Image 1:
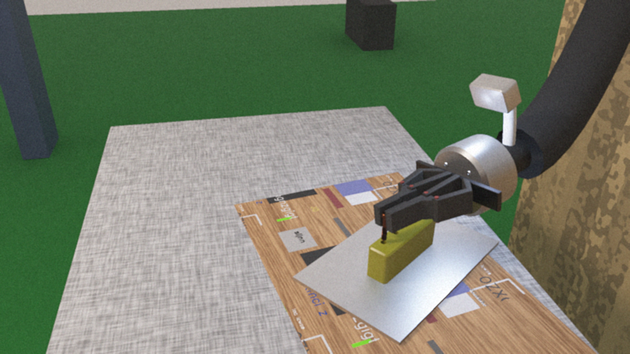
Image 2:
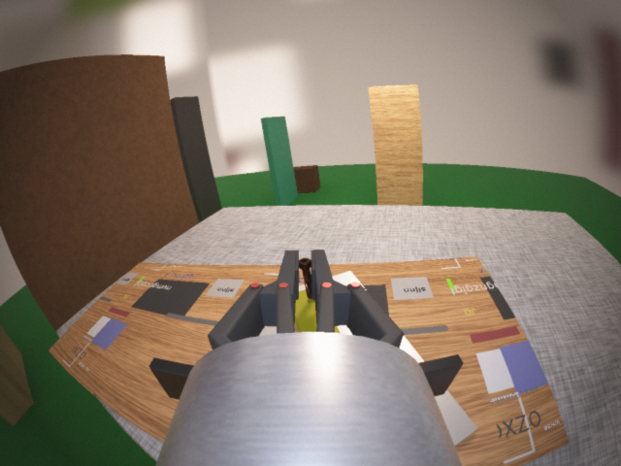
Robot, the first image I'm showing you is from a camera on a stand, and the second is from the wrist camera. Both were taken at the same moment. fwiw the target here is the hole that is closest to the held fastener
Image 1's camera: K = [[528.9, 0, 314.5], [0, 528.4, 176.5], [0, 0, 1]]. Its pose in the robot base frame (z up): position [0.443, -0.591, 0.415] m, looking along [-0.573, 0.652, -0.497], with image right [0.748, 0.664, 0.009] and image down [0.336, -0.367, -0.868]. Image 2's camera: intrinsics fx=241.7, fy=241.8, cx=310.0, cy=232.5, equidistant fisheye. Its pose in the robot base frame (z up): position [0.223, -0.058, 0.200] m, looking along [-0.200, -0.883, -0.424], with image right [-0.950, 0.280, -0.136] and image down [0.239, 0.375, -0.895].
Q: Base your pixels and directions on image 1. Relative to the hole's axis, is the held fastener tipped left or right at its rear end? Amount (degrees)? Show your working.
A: Tip at (383, 239)
20 mm back along its center line: (385, 223)
If it were straight, that would be at (385, 223)
The difference has a component of 0.1 px right
At about 0.97 px/mm, that's 0.1 / 0.97 = 0.1 mm
Its rear end leans asin(0.1 / 20) = 0° that way
So: 0 deg

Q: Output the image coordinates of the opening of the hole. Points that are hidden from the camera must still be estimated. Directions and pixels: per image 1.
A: (383, 242)

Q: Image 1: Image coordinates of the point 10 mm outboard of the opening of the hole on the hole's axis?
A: (384, 234)

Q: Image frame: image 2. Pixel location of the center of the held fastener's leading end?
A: (310, 296)

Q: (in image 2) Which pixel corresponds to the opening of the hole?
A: (311, 300)

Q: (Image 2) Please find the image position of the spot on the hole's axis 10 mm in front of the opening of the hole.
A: (309, 290)

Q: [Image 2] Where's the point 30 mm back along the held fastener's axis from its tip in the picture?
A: (304, 264)

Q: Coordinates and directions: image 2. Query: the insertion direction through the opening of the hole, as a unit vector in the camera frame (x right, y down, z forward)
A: [0.14, 0.90, 0.42]

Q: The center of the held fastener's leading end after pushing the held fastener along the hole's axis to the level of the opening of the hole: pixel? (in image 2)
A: (311, 300)

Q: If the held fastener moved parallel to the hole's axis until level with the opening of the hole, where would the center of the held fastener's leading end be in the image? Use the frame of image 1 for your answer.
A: (383, 242)
